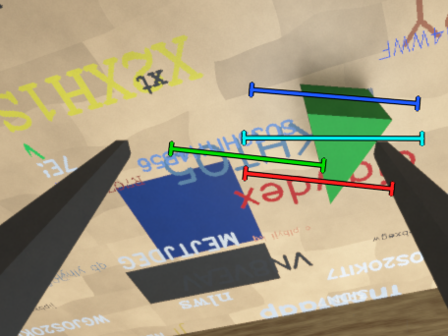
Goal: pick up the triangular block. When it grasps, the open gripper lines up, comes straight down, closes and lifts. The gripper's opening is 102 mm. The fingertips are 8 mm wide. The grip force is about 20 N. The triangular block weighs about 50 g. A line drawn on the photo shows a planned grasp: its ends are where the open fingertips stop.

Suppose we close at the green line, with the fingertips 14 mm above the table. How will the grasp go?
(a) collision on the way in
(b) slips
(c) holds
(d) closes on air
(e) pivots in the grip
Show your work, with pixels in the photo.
Open fingertips: [171, 148] and [323, 165]
Way in: a finger hits the triangular block at [335, 190].
Answer: a
